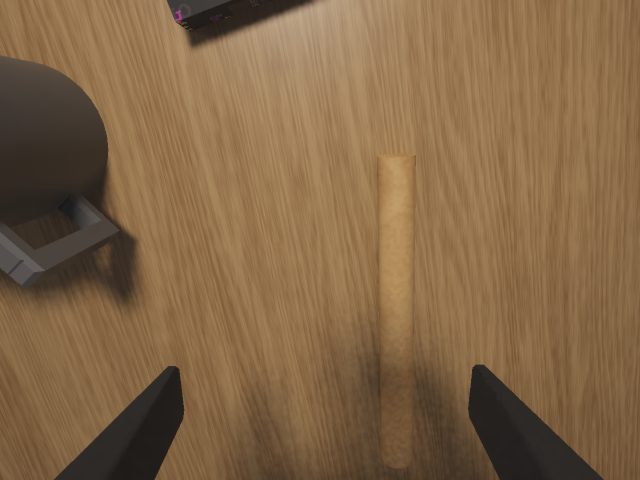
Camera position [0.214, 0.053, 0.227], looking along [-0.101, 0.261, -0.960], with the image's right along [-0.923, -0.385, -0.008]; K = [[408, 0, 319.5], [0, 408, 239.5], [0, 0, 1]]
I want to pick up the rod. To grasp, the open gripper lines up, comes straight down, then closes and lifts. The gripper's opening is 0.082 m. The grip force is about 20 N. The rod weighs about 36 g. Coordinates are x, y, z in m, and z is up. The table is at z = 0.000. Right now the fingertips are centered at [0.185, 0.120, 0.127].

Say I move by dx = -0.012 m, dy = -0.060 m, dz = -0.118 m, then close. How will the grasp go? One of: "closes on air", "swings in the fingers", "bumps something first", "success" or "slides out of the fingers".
success

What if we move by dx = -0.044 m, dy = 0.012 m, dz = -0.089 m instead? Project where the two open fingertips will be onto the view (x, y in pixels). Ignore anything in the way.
[313, 326] and [474, 325]

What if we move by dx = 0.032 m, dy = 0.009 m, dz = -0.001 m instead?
[68, 375] and [355, 373]

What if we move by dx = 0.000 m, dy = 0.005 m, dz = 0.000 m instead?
[176, 403] and [462, 402]

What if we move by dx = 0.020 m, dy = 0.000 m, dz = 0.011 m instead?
[93, 390] and [415, 388]
